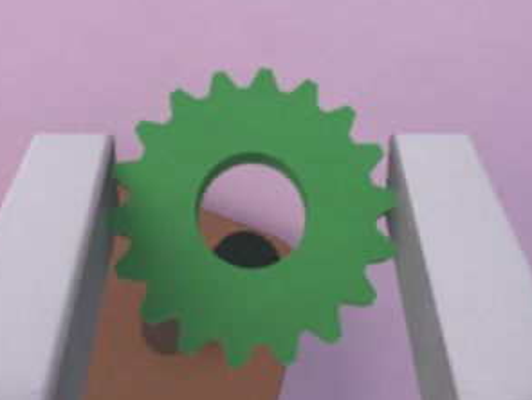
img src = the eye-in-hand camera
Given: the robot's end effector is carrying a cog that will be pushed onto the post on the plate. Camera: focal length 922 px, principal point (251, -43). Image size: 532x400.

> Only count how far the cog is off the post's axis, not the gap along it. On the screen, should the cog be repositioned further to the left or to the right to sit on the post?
It should be repositioned further to the right.
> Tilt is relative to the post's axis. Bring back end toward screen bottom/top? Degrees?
Toward screen top, 8.4°
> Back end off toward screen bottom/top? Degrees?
Toward screen bottom, 8.4°
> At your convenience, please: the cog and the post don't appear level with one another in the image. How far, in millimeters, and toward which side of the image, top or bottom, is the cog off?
Toward the top, 3.0 mm
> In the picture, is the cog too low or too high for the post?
It's too high in the picture.
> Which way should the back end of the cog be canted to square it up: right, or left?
It should be canted right.
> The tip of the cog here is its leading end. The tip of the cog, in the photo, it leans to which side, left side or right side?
right
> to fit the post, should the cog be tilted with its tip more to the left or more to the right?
left
